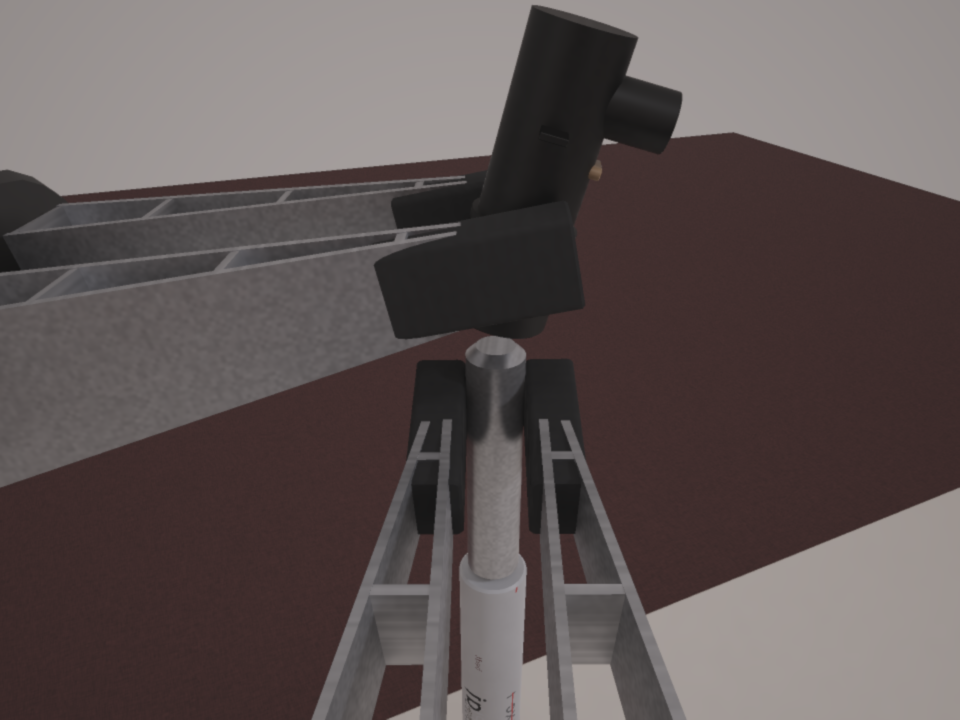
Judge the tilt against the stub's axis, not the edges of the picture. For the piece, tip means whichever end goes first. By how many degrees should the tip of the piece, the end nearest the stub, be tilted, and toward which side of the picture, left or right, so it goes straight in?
15° to the right
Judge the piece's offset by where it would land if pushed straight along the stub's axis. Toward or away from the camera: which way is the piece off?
Toward the camera
